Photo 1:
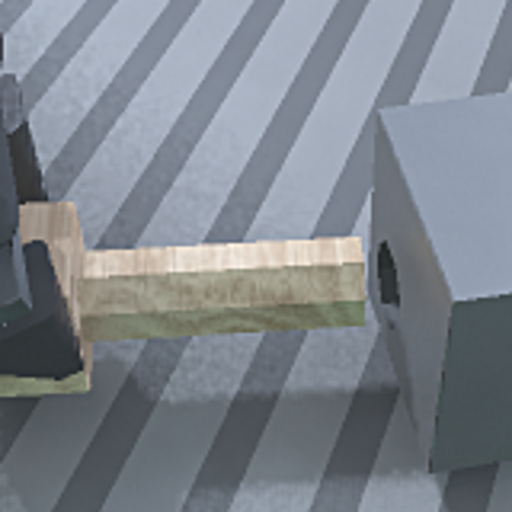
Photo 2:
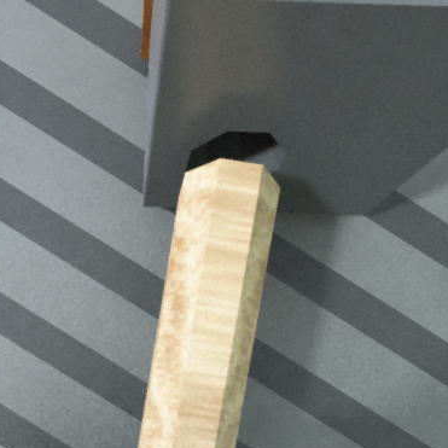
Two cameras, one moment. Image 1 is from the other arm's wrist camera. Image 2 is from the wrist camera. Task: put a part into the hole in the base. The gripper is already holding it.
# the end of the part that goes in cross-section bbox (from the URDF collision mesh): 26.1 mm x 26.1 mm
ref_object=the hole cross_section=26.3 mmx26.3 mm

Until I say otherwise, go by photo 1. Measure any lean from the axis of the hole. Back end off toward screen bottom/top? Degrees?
Toward screen top, 5°
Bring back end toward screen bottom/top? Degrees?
Toward screen bottom, 5°
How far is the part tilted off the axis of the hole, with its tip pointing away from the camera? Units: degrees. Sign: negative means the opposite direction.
-4
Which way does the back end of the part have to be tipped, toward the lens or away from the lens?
Toward the lens
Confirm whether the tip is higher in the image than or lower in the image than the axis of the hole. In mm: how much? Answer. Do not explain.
Higher, 2.3 mm
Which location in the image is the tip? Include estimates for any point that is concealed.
(359, 282)
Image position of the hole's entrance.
(388, 285)
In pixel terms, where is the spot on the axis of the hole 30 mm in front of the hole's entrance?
(290, 300)
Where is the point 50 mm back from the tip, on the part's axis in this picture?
(193, 291)
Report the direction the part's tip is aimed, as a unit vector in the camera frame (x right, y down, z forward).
[1.00, -0.06, 0.05]
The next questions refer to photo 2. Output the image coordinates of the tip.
(227, 191)
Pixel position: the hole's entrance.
(233, 165)
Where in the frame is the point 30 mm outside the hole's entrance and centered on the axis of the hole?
(227, 270)
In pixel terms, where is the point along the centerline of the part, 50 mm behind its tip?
(198, 365)
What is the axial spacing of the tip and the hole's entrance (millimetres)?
8.5 mm
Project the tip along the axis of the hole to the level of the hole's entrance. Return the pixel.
(228, 161)
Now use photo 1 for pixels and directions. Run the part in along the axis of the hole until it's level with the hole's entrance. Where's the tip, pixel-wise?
(387, 278)
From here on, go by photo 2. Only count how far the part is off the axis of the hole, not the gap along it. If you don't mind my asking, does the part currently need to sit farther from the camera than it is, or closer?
farther
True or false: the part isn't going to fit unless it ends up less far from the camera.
False
